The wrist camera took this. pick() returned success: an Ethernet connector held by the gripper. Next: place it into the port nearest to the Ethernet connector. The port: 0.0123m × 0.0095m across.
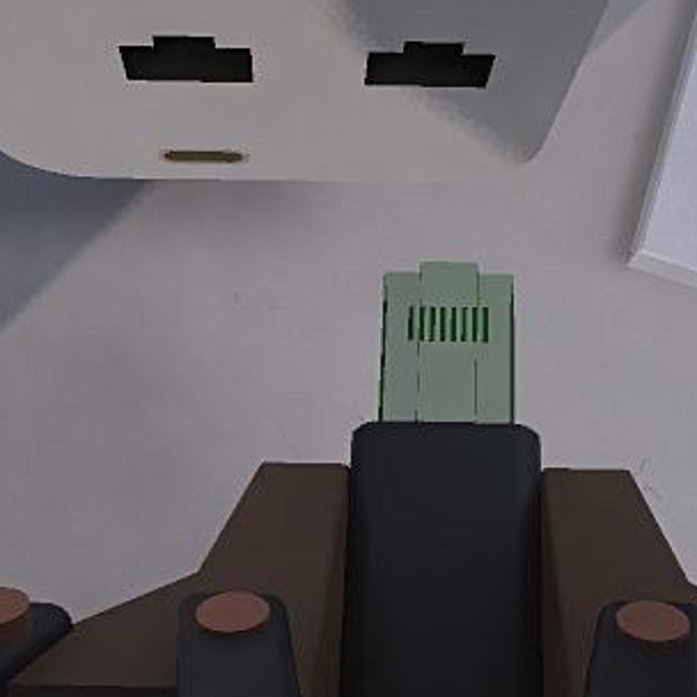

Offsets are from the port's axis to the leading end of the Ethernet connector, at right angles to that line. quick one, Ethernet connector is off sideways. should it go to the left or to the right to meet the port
to the left
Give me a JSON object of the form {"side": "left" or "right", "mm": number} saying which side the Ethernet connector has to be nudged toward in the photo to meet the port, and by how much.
{"side": "left", "mm": 1}
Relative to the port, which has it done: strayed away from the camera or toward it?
toward
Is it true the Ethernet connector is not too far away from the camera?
Yes
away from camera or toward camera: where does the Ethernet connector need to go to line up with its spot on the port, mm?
away from camera, 2 mm
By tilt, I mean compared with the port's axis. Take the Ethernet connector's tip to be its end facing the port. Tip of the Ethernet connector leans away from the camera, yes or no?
Yes
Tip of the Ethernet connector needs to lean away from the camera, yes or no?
No
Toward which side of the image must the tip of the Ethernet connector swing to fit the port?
Left
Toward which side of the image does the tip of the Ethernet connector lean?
Right
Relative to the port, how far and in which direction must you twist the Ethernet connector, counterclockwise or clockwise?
Twist it 6° clockwise.
